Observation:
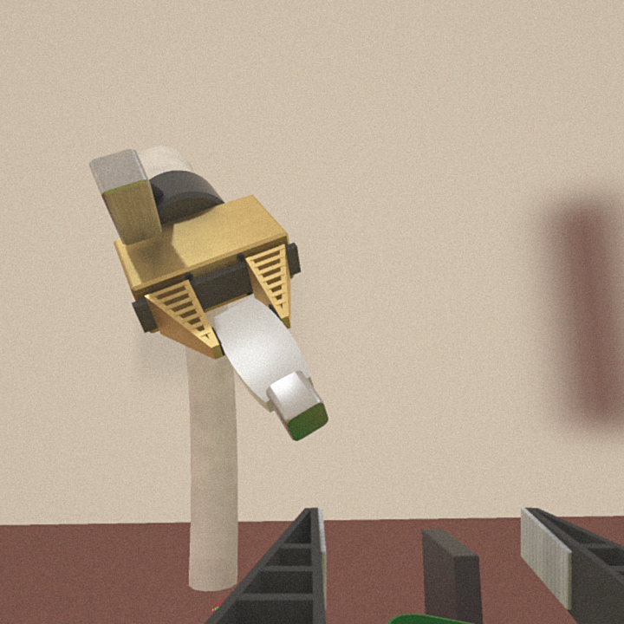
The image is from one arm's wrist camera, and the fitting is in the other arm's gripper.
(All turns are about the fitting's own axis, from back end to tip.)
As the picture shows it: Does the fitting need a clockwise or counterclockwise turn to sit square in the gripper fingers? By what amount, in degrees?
clockwise, 7°
